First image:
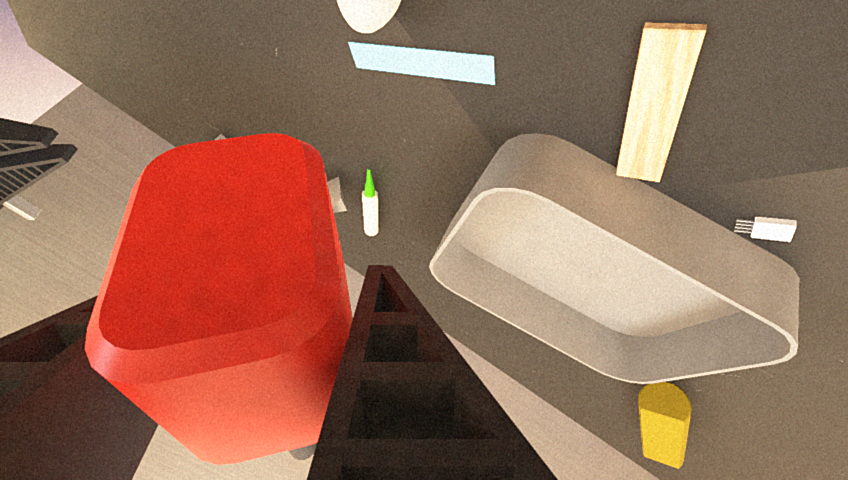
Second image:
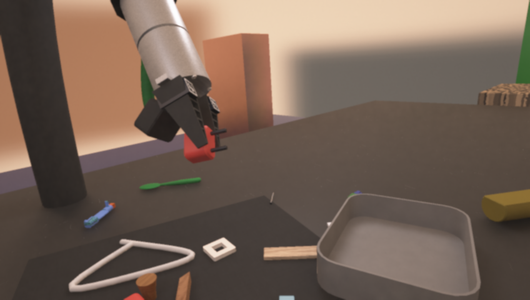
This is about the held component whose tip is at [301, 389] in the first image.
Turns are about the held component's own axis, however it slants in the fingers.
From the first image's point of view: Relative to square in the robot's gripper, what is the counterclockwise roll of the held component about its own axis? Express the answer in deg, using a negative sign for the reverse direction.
14
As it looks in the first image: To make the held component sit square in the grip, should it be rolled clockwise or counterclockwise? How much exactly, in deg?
14° clockwise
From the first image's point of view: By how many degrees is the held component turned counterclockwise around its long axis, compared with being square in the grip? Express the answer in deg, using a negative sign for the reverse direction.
14
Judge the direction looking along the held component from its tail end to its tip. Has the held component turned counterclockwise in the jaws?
Yes
